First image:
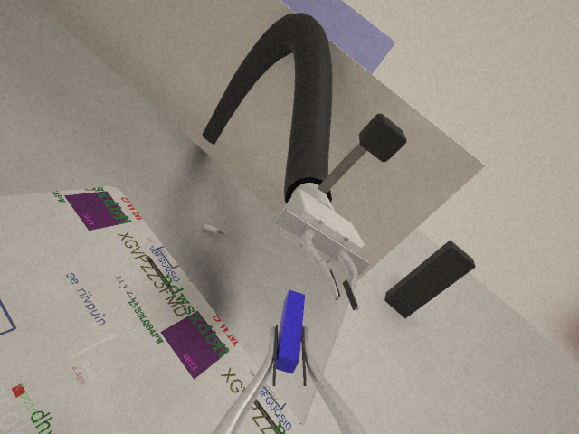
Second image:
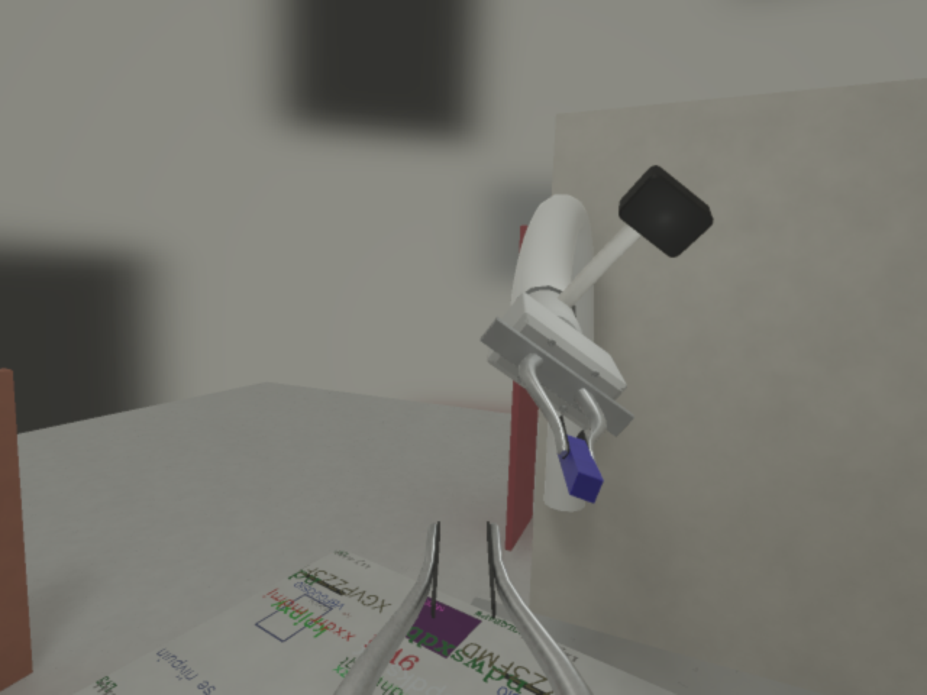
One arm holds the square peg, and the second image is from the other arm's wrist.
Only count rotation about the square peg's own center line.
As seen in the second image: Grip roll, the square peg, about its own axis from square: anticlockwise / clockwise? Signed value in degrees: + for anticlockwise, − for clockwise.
17

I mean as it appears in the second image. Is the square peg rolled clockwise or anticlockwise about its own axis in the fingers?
anticlockwise
